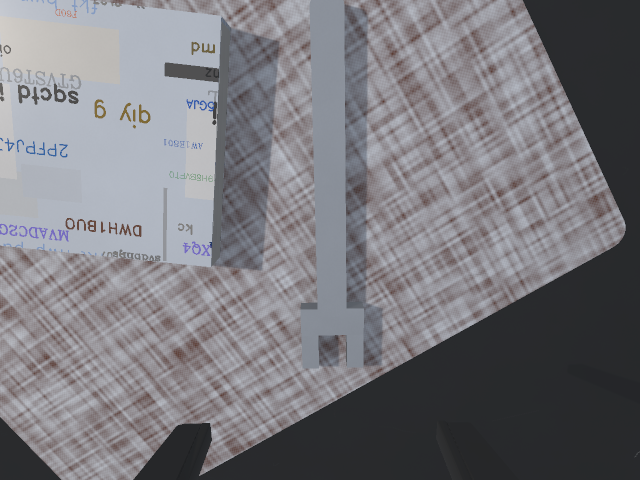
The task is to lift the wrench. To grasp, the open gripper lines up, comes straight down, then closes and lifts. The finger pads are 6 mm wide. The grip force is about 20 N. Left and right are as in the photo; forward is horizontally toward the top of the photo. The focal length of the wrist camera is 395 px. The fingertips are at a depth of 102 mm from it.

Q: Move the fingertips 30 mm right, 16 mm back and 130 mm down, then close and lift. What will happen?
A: A finger hits the wrench on the way in.

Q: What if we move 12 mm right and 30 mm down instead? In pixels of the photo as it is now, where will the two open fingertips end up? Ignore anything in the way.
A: (271, 365) and (445, 363)

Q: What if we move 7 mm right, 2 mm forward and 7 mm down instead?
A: (243, 404) and (454, 402)
